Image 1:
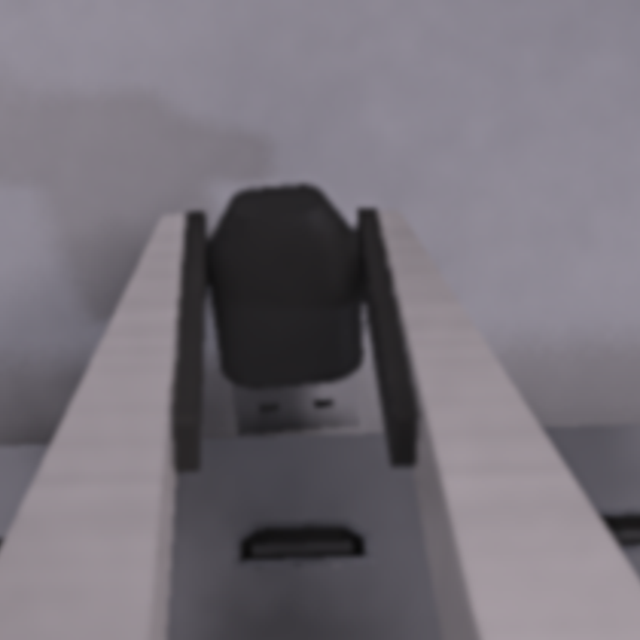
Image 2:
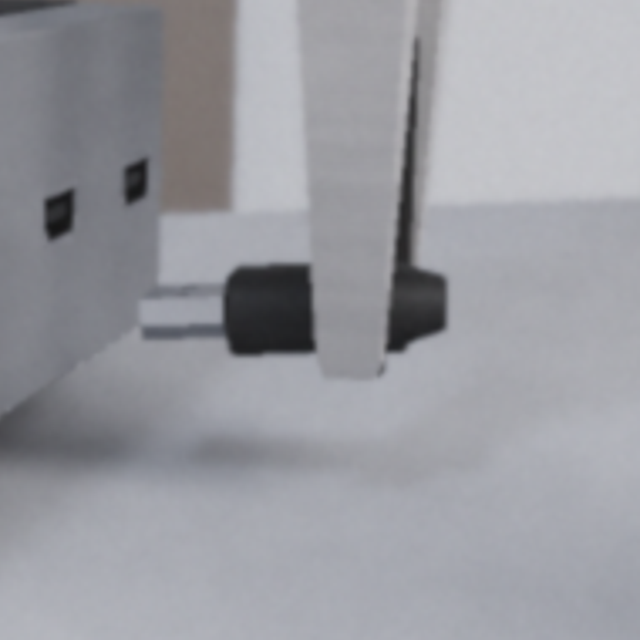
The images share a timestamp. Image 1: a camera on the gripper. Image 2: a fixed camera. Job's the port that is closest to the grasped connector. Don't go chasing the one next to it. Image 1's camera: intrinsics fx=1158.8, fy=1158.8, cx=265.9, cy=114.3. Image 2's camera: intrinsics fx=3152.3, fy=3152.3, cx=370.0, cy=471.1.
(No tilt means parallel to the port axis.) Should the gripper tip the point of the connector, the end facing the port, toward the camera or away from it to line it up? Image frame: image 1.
Toward the camera
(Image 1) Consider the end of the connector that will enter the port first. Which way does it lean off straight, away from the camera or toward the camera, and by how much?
Away from the camera, 5°
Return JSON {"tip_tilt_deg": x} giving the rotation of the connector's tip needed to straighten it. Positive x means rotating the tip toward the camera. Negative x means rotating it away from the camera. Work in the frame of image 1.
{"tip_tilt_deg": 5}
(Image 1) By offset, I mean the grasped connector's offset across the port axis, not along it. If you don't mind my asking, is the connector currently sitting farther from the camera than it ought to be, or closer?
farther
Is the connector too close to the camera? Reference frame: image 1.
No.
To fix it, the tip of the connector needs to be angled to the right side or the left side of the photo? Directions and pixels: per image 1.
It needs to be angled to the left side.
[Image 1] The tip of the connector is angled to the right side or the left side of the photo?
It is angled to the right side.
